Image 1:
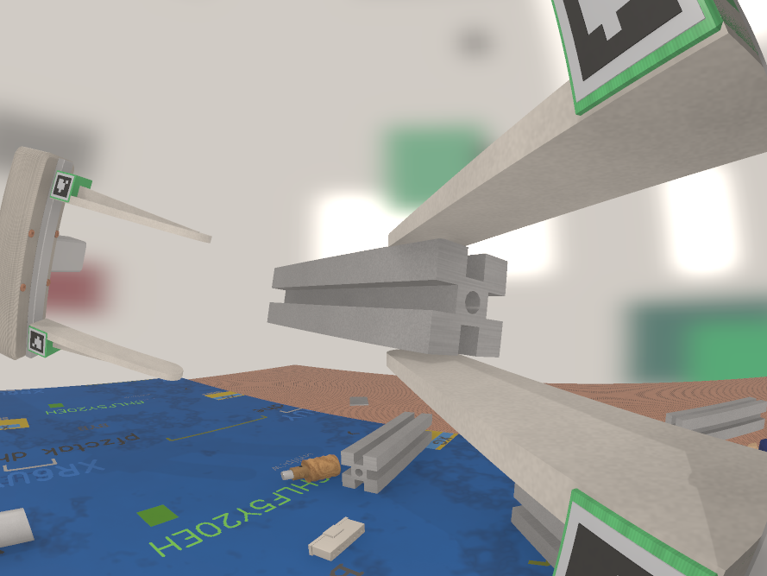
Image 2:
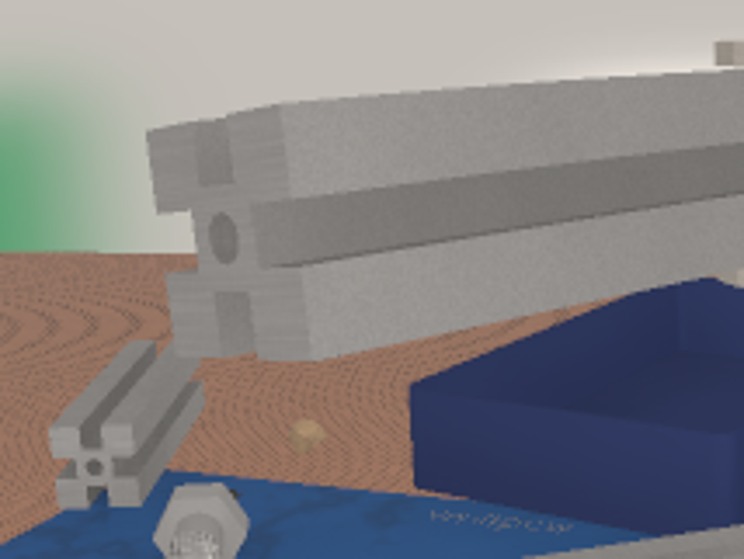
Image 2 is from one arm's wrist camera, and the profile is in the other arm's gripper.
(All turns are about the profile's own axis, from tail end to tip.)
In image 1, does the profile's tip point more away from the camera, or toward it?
away
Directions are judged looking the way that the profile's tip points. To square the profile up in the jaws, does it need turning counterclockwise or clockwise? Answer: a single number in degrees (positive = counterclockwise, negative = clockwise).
7
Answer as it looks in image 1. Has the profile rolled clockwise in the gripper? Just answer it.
yes
